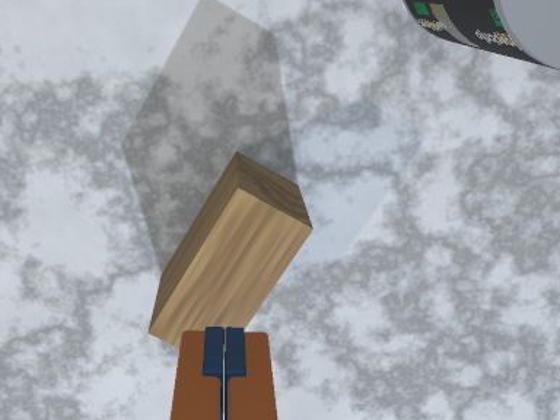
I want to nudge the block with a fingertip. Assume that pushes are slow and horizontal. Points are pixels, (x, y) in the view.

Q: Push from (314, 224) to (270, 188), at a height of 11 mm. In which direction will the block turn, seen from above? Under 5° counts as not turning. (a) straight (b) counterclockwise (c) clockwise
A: b

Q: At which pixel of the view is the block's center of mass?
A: (227, 254)

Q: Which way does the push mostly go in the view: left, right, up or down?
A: left
